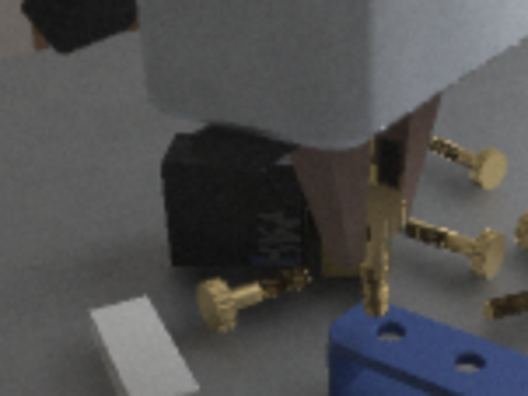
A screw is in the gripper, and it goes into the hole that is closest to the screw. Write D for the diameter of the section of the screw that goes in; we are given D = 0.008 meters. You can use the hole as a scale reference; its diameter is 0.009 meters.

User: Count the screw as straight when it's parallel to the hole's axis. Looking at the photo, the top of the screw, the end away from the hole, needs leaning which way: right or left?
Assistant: right

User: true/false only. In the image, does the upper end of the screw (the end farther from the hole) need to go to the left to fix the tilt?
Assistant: false

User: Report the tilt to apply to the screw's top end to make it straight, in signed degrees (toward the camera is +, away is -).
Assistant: -9°

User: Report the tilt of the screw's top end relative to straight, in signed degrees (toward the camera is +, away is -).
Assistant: +9°

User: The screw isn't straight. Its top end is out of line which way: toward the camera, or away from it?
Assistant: toward

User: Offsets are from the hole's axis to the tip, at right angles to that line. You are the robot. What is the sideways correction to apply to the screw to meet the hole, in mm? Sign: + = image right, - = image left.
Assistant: +4 mm

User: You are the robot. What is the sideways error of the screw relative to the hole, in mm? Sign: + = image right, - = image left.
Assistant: -4 mm

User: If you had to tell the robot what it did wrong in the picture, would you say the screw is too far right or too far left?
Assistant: I'd say it's too far left.
